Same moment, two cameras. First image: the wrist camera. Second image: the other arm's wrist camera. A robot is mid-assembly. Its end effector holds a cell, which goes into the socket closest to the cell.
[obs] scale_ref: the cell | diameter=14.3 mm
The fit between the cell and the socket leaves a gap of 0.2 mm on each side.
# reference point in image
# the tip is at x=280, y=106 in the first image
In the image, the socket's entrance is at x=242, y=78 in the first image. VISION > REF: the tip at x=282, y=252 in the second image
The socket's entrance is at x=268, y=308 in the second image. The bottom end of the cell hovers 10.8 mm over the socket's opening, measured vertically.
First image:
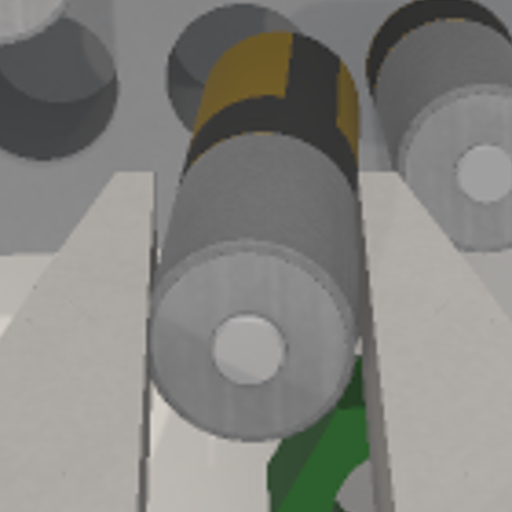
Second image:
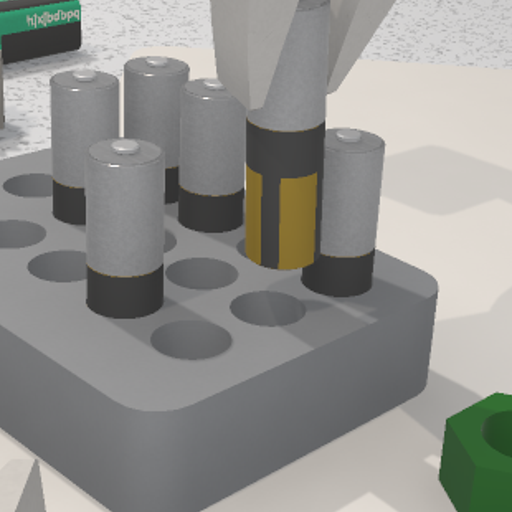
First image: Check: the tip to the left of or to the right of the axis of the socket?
right
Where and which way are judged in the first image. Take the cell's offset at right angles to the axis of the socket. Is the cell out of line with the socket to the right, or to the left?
right
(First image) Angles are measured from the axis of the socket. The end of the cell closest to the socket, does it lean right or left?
It leans right.
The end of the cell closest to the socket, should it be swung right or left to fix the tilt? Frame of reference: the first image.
It should be swung left.
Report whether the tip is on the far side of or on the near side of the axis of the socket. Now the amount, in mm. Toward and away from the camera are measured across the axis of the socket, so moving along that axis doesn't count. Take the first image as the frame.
near side, 0.2 mm
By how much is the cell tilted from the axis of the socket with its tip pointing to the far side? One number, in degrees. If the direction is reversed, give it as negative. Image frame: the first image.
-1
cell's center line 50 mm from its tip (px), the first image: x=248, y=344
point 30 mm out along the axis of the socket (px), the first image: x=246, y=179
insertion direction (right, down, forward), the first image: [0.00, -0.16, 0.99]
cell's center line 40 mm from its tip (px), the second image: x=287, y=52
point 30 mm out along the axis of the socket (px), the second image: x=276, y=162
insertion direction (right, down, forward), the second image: [-0.08, 0.90, 0.43]
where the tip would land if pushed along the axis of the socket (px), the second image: x=279, y=302
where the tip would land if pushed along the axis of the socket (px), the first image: x=277, y=73
